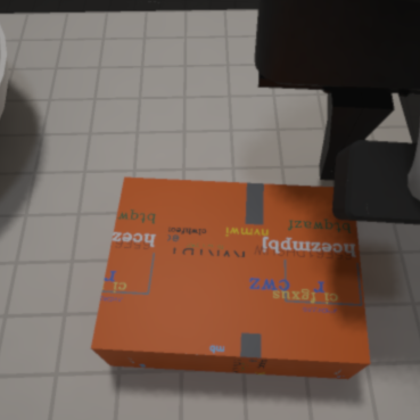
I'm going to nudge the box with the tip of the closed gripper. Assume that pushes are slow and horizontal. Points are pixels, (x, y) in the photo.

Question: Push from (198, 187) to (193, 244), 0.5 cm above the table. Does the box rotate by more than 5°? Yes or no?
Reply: Yes
